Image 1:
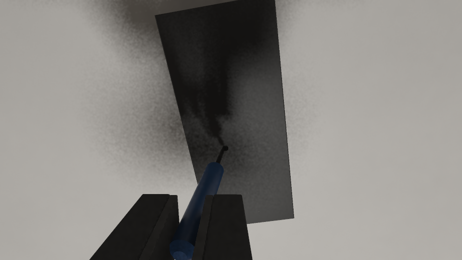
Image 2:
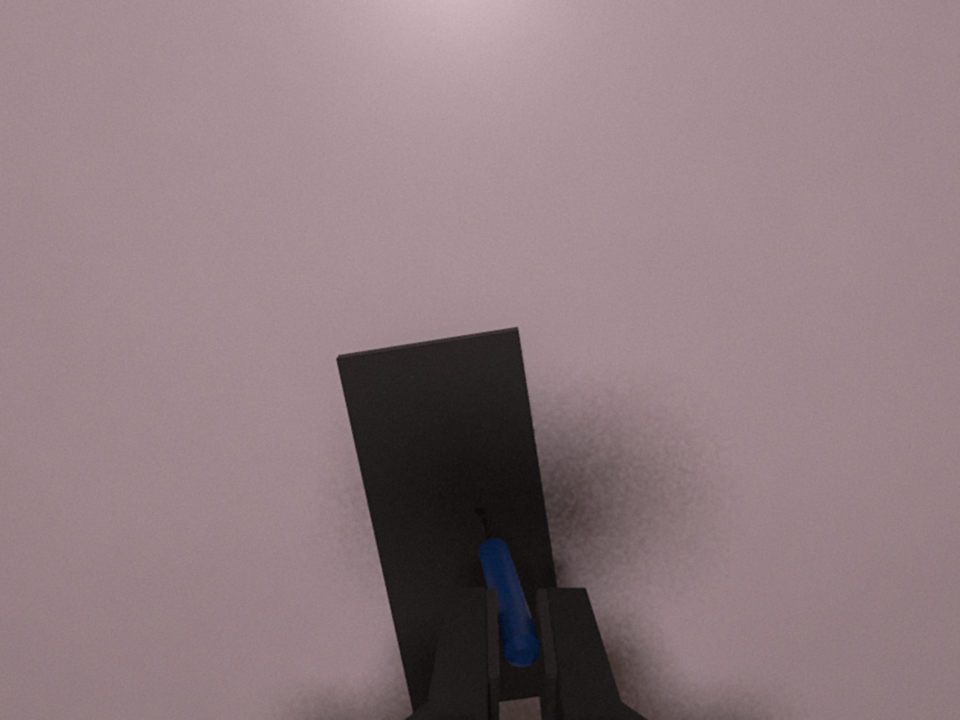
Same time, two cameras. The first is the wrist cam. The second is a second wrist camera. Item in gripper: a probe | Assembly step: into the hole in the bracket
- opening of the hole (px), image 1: x=225, y=148
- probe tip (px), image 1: x=223, y=148
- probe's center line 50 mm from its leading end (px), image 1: x=193, y=223
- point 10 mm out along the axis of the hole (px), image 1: x=224, y=157
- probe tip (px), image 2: x=482, y=515
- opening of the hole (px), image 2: x=479, y=510
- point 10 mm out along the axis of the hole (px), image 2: x=479, y=527
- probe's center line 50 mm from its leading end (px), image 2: x=514, y=621
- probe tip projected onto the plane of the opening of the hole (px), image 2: x=482, y=512
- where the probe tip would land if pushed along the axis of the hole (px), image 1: x=223, y=146
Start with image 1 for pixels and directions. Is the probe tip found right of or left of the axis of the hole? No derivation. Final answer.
left
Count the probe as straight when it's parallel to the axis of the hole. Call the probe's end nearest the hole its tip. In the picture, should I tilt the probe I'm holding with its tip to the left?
Yes
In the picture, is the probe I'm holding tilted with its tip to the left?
No
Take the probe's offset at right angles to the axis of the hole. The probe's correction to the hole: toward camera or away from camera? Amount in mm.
Away from camera, 1 mm.
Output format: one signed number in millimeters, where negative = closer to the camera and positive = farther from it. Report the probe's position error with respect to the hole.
-1
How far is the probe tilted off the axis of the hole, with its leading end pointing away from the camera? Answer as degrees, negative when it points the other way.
-1.1
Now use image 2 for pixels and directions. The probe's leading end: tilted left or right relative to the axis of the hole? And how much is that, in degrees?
left, 7.4°
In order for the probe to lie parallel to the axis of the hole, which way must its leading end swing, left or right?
right
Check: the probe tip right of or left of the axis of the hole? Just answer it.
right
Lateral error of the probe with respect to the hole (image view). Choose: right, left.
Right
